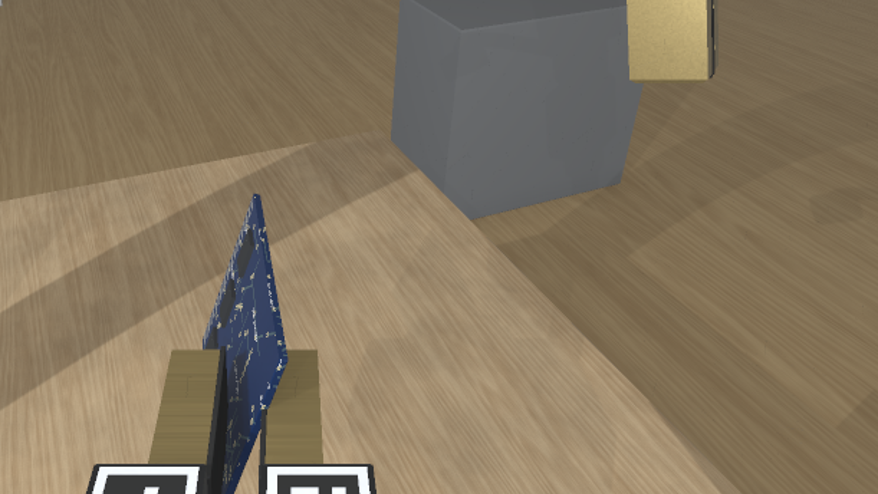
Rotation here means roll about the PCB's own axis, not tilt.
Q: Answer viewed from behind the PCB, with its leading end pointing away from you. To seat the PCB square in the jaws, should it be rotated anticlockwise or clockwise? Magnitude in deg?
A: 18° anticlockwise
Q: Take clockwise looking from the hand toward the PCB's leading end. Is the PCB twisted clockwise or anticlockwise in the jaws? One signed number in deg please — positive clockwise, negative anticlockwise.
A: +18
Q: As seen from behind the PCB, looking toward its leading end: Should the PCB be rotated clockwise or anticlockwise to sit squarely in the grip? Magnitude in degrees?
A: 18° anticlockwise
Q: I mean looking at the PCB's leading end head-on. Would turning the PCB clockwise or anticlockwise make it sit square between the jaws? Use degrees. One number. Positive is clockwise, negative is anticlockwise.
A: +18
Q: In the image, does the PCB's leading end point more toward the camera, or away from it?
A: away
